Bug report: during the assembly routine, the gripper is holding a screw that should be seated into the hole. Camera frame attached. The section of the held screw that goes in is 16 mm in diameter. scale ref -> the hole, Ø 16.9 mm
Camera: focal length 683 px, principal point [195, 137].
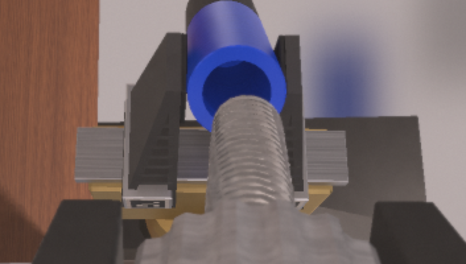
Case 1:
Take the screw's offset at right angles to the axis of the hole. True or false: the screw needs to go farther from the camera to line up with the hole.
False
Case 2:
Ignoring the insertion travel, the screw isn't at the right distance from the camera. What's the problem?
It's too far from the camera.
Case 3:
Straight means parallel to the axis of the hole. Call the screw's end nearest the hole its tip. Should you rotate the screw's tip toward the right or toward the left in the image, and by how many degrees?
Toward the left, 4°
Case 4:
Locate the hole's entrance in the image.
[236, 93]
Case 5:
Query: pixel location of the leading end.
[246, 126]
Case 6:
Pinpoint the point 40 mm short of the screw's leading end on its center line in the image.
[250, 222]
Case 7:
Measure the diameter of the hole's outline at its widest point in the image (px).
69 px
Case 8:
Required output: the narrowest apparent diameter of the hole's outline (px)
64 px
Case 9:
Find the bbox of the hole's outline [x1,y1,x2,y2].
[202, 60, 271, 125]
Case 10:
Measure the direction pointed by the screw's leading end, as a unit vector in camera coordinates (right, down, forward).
[0.05, -0.42, 0.91]
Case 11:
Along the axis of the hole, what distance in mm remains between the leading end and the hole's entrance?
15.8 mm
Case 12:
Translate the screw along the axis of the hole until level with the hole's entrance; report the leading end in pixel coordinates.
[241, 101]
